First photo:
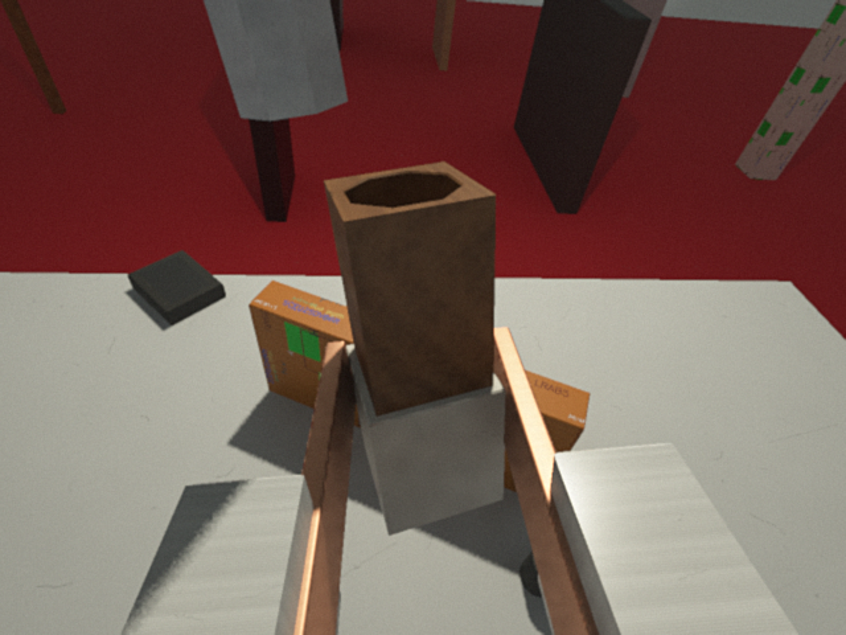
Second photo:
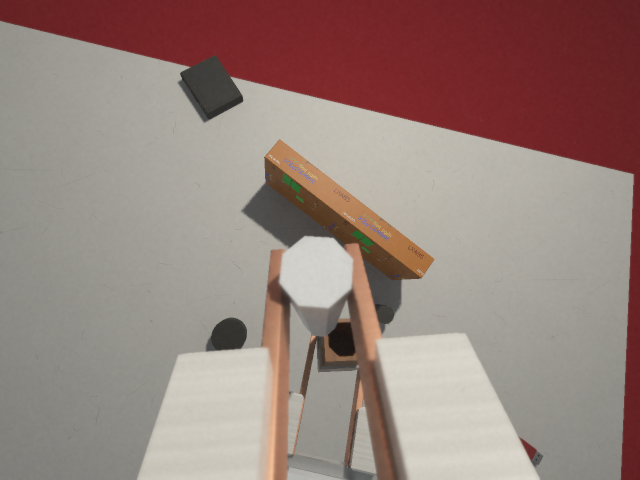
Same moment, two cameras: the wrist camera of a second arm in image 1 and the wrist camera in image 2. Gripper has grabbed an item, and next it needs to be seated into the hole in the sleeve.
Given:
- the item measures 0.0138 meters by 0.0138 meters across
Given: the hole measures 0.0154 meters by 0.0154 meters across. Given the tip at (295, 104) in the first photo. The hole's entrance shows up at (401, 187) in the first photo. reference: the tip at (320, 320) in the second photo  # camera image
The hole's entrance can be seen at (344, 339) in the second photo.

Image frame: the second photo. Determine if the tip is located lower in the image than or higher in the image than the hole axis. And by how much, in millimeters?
7 mm higher
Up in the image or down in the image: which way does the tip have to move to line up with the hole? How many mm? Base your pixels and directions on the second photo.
7 mm down
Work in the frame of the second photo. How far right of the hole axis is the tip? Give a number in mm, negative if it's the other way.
-12
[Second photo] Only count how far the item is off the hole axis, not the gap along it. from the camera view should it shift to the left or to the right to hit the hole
to the right
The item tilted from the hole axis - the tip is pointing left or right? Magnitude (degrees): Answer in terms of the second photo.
3° right
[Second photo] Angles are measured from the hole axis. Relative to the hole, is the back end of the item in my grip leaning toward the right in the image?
No
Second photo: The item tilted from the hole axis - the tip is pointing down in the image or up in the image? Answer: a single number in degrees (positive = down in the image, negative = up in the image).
-5
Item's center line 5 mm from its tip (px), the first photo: (285, 62)
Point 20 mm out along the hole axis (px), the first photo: (385, 16)
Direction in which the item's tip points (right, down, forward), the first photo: [0.11, 0.79, 0.60]
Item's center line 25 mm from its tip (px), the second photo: (319, 313)
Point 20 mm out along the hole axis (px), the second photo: (349, 332)
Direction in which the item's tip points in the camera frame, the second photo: [0.02, 0.32, 0.95]
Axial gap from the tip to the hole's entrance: 11 mm
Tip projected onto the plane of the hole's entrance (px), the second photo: (319, 324)
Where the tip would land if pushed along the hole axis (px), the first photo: (311, 187)
